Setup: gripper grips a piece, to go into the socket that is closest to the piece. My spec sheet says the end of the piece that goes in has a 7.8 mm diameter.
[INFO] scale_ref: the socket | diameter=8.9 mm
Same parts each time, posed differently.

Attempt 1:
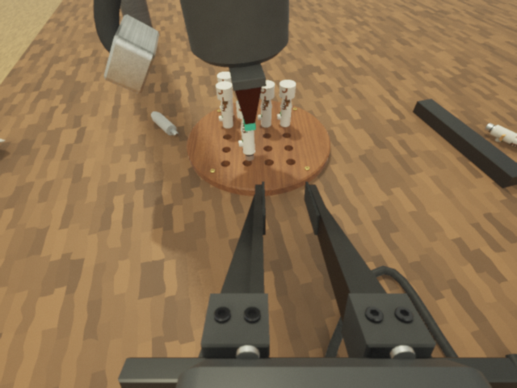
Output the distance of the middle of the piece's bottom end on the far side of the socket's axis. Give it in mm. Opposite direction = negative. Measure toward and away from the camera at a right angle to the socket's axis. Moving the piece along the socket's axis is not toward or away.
-1
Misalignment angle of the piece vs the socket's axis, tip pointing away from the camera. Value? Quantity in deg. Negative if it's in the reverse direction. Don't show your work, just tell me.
-14
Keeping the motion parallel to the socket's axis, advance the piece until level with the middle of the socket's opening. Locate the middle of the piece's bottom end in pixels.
(249, 163)
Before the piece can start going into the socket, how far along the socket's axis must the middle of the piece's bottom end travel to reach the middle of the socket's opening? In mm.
6 mm

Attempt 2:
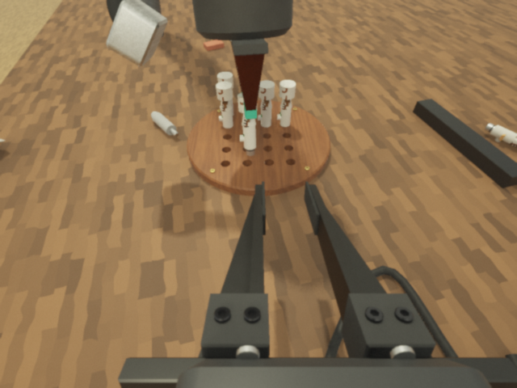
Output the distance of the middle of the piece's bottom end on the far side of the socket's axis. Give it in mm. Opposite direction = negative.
-1
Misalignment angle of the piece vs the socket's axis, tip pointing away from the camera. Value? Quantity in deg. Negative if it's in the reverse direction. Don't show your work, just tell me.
-14
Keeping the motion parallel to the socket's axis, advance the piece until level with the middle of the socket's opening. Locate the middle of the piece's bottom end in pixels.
(251, 163)
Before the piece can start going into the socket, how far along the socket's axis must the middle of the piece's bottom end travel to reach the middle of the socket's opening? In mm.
12 mm

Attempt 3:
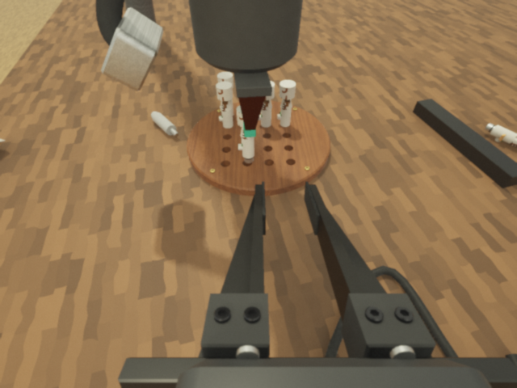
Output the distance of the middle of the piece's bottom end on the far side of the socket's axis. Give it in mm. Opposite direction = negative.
-2
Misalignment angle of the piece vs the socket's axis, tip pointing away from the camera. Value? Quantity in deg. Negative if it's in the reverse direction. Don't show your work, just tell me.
-2
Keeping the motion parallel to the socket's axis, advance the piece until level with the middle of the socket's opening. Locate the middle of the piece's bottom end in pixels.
(248, 164)
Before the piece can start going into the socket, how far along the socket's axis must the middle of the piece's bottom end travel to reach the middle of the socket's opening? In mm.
5 mm

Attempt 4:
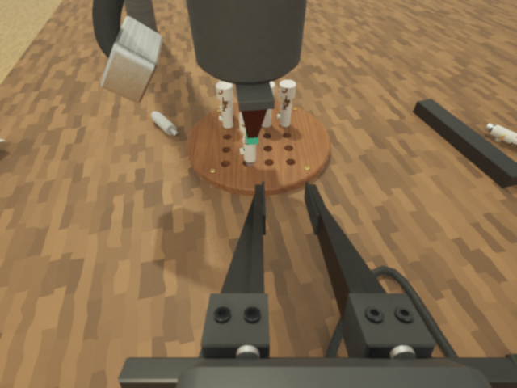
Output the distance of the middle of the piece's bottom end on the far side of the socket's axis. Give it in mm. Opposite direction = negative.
-5
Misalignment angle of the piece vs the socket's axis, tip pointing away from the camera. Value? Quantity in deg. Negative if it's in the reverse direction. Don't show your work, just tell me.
3
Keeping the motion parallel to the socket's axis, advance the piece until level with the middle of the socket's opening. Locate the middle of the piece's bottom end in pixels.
(250, 166)
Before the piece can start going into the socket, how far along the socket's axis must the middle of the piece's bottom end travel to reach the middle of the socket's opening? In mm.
4 mm

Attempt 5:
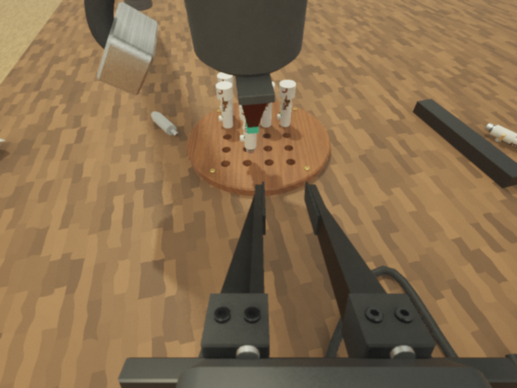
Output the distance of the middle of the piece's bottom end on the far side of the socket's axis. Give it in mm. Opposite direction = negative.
3
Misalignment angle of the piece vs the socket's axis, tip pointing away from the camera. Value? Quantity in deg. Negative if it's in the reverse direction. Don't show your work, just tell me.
8
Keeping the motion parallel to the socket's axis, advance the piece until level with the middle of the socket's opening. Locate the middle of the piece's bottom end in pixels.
(251, 160)
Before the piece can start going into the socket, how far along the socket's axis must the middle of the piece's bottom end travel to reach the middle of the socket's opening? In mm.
12 mm

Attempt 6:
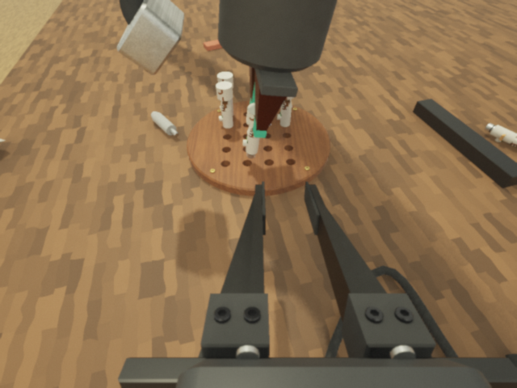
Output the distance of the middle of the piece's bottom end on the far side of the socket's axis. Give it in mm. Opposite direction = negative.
0
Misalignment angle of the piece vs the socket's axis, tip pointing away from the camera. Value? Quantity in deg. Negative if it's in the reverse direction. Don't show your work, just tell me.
7
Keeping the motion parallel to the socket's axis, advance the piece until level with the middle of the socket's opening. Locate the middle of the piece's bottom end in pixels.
(251, 162)
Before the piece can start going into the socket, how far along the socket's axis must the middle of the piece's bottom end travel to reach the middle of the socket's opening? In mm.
8 mm

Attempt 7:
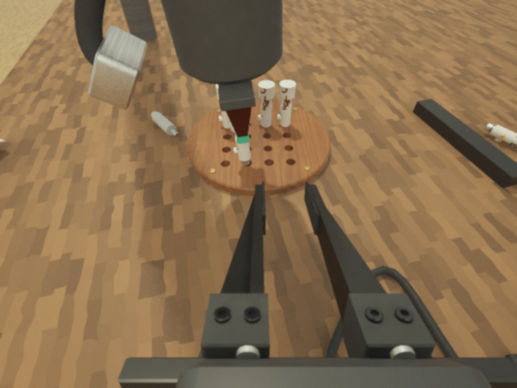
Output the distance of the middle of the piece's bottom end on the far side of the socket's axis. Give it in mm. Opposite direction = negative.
-3
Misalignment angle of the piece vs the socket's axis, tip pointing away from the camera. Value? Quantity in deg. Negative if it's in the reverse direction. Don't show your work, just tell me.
2
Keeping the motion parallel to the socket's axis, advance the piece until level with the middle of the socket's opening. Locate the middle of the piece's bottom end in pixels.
(245, 165)
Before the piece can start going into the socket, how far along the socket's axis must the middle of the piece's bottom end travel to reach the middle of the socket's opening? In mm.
3 mm

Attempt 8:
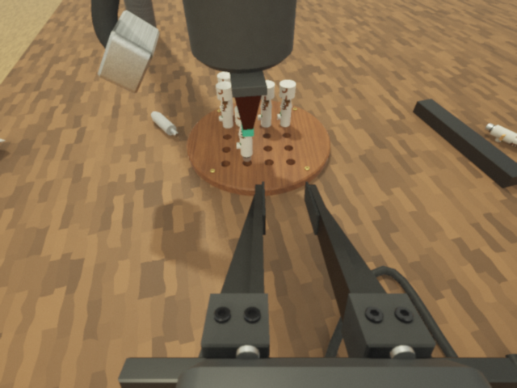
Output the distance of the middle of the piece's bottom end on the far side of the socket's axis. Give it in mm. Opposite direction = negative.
0
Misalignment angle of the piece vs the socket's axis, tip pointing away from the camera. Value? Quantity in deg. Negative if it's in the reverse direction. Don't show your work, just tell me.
0
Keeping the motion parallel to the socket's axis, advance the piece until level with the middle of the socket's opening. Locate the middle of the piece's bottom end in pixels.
(247, 163)
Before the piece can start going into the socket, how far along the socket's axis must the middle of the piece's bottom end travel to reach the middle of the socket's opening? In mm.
5 mm
